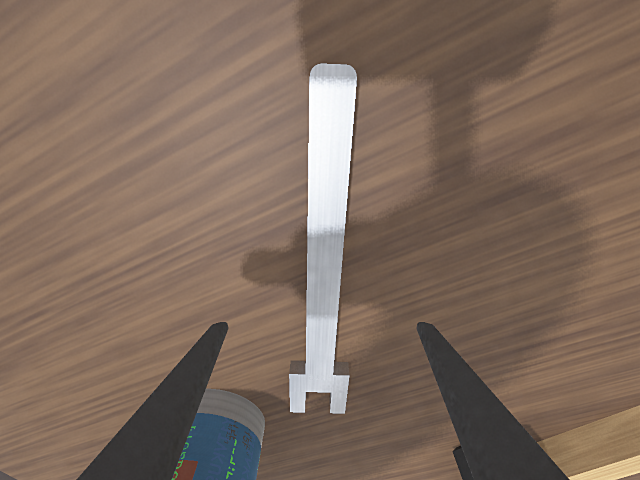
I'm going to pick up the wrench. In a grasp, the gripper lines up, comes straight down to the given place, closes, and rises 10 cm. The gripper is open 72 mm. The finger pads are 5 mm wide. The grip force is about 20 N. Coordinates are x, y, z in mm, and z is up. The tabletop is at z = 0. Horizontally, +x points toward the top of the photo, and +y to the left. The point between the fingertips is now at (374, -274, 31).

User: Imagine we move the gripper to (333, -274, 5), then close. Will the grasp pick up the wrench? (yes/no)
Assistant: yes
